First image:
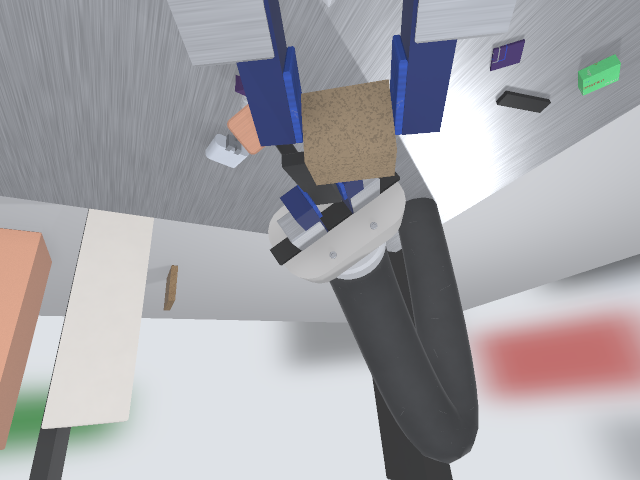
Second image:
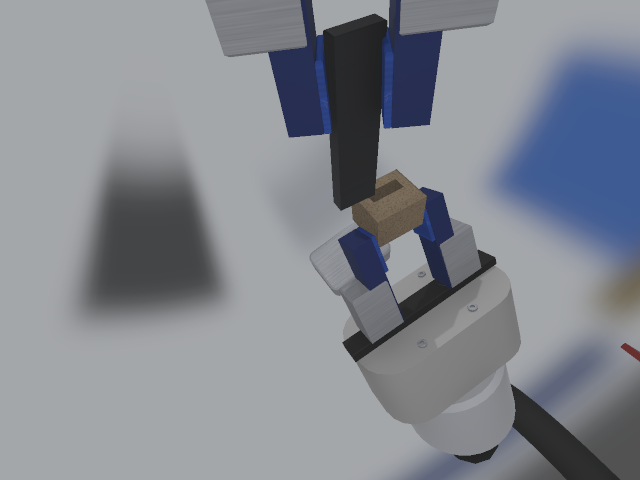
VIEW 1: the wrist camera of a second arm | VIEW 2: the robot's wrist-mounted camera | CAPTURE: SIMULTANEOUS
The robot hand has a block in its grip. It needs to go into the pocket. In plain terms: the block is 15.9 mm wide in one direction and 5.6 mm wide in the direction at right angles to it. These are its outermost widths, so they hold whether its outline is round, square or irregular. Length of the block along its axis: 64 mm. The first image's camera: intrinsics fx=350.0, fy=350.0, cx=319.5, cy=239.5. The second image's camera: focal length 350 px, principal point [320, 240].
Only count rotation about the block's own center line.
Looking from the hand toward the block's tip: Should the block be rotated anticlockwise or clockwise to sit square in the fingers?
clockwise

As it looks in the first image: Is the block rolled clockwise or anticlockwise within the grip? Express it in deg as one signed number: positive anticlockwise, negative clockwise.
-31

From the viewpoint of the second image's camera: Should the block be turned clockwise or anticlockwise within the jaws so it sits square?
clockwise

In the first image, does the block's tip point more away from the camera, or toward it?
toward
